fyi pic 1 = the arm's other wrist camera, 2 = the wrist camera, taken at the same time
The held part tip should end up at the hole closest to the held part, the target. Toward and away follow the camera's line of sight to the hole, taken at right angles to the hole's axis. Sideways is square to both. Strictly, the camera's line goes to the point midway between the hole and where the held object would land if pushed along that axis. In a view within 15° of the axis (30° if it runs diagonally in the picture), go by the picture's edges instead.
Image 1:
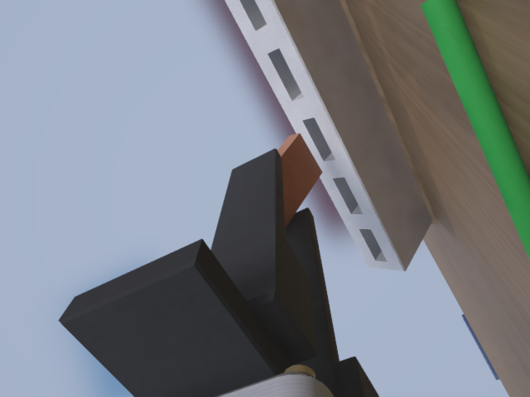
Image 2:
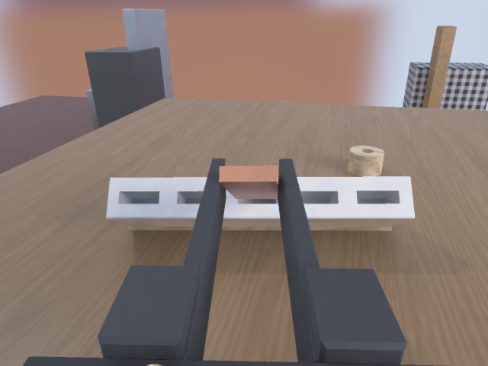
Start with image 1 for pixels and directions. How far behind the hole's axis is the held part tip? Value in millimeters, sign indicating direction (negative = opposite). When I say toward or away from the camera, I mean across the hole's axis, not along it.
0

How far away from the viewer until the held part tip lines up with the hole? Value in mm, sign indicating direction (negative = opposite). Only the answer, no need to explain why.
0

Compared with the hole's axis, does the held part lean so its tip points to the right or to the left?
Left

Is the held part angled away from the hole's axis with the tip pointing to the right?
No

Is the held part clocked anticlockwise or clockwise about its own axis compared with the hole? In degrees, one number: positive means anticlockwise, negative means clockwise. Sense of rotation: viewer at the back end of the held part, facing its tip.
-1

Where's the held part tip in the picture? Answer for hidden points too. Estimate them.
(306, 154)

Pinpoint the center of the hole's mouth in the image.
(319, 140)

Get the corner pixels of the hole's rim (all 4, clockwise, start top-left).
(302, 120), (314, 117), (335, 159), (323, 161)

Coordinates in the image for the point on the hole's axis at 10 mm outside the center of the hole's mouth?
(308, 151)

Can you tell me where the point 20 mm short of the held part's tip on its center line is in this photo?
(286, 181)

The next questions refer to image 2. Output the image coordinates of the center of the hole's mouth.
(257, 197)

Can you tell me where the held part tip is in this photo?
(257, 193)

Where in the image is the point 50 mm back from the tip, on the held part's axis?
(249, 177)

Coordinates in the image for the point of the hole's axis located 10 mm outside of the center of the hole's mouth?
(257, 193)

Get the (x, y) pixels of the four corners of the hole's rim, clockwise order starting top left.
(236, 191), (277, 190), (277, 203), (236, 203)

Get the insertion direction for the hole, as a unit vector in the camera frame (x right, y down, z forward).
[0.04, 0.24, 0.97]

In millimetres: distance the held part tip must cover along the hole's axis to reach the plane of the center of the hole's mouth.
12 mm

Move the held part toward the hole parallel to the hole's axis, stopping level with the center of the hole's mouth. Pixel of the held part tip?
(257, 197)

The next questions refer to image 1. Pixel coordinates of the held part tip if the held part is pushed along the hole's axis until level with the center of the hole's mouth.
(319, 140)

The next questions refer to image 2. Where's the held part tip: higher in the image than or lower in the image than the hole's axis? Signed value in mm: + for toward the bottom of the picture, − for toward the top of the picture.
0
